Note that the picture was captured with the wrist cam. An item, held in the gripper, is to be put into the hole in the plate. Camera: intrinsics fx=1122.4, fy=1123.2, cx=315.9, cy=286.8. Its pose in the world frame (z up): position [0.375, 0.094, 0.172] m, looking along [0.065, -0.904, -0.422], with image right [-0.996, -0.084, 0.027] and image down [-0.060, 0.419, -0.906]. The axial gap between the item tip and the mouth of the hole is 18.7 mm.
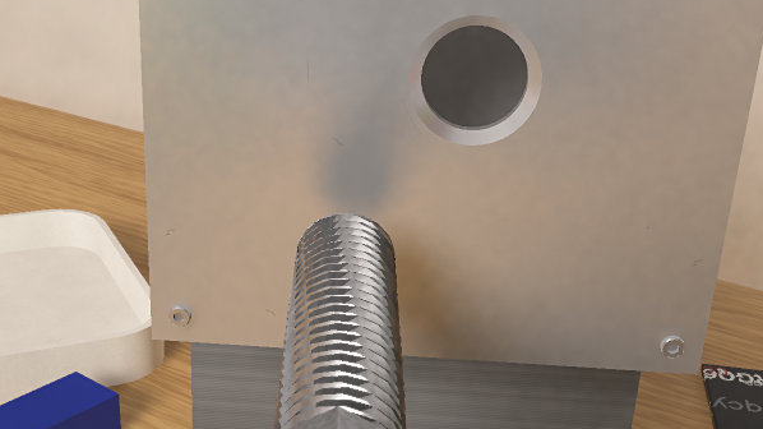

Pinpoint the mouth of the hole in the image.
(475, 81)
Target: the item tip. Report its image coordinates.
(345, 256)
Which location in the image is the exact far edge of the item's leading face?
(345, 297)
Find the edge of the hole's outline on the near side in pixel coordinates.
(477, 27)
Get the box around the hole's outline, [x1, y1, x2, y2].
[421, 28, 529, 133]
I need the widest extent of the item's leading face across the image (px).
91 px
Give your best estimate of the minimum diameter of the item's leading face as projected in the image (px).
83 px
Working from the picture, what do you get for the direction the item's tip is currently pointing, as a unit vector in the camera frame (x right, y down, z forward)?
[0.04, -0.44, 0.90]
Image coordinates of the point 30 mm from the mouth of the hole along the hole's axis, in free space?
(484, 136)
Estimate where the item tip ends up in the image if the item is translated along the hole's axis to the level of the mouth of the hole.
(351, 214)
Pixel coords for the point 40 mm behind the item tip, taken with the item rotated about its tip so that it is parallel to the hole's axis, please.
(325, 381)
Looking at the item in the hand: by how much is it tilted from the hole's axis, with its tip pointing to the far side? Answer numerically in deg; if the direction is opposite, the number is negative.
-1
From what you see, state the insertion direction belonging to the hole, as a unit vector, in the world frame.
[0.00, -1.00, 0.00]
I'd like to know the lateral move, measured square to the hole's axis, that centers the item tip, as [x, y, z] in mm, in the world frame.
[-19.1, 0.0, 24.2]
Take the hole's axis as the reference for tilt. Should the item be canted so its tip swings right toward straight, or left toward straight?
Right
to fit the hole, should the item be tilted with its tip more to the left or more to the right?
right
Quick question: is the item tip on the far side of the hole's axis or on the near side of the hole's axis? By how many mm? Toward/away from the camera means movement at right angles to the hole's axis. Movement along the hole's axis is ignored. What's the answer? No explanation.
far side, 23 mm
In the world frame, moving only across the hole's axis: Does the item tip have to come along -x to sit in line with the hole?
yes
